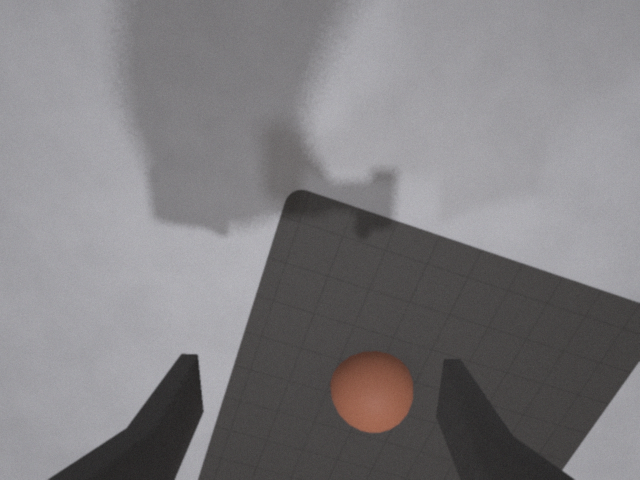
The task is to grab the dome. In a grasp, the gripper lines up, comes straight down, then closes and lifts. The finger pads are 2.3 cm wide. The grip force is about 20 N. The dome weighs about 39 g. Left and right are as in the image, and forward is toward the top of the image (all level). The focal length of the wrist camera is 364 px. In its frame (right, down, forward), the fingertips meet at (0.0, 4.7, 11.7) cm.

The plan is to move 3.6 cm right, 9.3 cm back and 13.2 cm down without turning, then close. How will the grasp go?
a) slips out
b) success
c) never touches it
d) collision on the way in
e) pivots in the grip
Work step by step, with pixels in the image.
Open fingertips: (318, 369) and (421, 371)
Their height above the table: 0.5 cm
Way in: clear.
The fingers overlap it by 2.6 cm from their tips.
Width at the pads: 5.9 cm
Once gripped, the pads press on it about 15° from head-on.
Weight: about 39 g
Center of mass: (373, 397), 1.8 cm horizontally from the middle of where it's gripped
The pads can hold that.
Answer: b
